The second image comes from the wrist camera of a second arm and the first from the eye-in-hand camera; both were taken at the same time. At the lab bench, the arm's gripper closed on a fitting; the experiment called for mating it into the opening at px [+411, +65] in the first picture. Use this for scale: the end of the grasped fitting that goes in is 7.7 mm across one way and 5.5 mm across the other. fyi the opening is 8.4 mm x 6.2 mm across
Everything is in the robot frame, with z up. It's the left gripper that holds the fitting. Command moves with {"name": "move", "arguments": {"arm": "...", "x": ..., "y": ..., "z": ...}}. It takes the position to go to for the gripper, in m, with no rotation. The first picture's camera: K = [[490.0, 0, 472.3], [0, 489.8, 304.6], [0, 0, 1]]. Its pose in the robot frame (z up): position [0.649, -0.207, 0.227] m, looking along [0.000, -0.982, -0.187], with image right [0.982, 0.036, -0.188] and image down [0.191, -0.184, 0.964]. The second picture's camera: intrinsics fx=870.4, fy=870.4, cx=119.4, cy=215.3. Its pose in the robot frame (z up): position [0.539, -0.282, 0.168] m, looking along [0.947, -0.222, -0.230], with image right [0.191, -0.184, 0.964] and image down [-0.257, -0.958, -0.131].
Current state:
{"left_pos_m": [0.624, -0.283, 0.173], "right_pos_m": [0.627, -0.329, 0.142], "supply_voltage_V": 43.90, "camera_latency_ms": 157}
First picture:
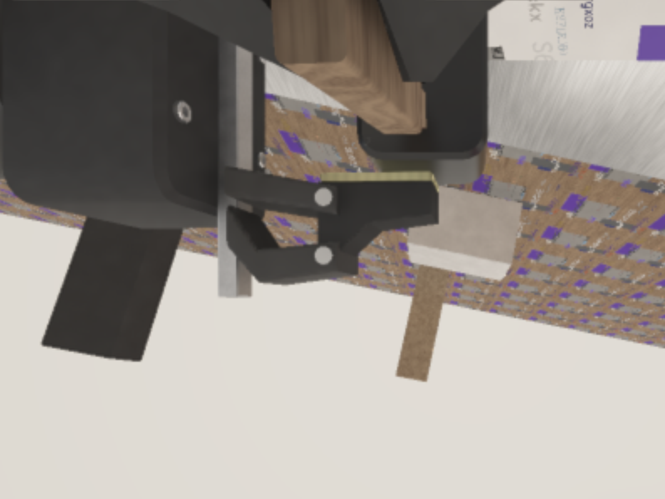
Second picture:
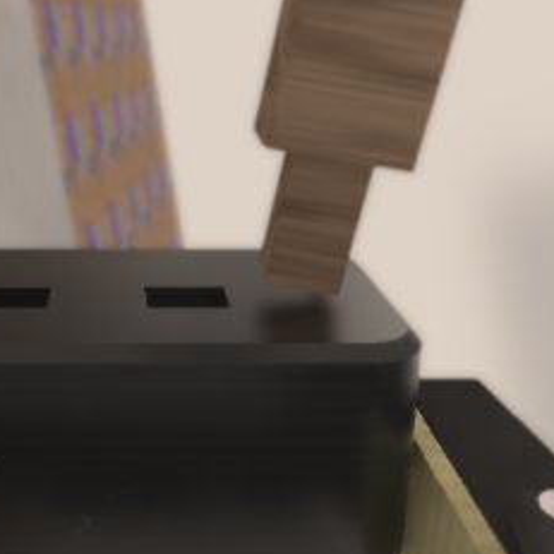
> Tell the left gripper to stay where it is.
{"name": "move", "arguments": {"arm": "left", "x": 0.624, "y": -0.283, "z": 0.173}}

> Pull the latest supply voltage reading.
43.90 V
